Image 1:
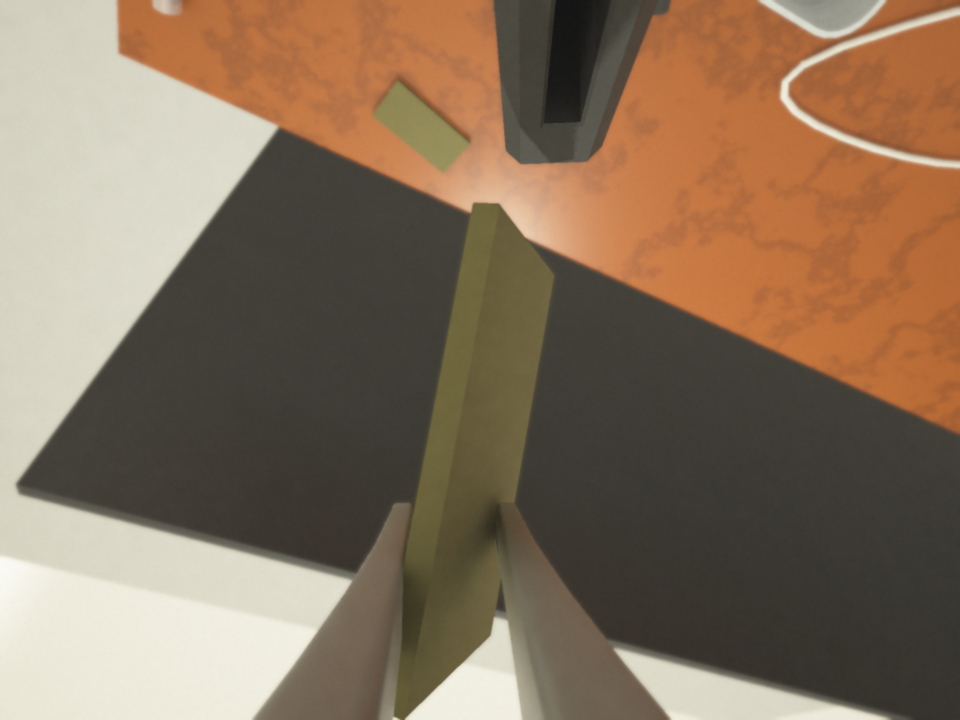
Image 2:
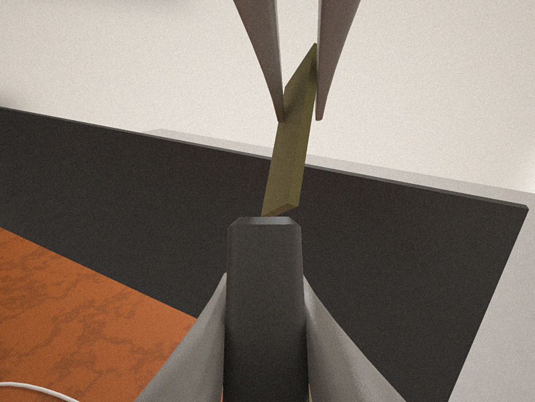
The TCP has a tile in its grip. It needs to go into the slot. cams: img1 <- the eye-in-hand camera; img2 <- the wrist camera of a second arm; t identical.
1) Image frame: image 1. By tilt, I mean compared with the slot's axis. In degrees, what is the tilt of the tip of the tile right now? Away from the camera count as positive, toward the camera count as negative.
+6.7°

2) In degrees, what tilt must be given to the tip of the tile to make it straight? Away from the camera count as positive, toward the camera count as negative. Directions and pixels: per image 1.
-6.7°

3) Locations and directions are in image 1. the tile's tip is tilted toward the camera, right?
no

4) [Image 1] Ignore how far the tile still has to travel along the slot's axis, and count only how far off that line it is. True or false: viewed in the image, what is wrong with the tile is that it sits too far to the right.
False

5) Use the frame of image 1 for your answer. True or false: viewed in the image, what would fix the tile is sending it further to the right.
True

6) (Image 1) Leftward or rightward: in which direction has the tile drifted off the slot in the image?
Leftward

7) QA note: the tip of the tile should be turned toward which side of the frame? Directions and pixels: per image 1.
Left

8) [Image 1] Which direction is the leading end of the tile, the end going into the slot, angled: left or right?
right

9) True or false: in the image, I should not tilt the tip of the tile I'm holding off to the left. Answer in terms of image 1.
False

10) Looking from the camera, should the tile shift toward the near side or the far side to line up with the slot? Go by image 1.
Near side

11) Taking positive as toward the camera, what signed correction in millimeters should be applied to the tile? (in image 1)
+20.1 mm
